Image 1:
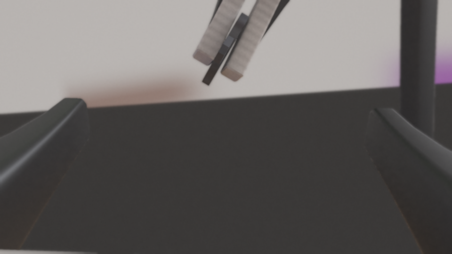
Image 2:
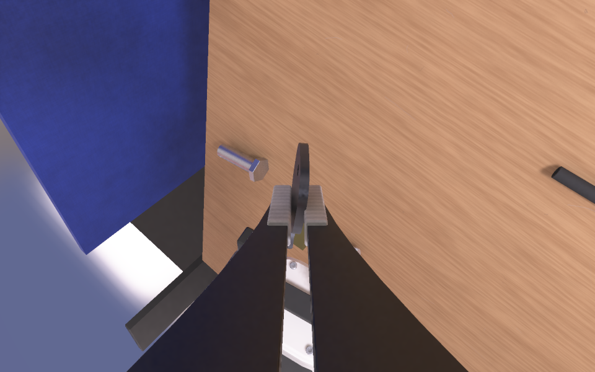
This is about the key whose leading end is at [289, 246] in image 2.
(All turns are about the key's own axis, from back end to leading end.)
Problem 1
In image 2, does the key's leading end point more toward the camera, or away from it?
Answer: away
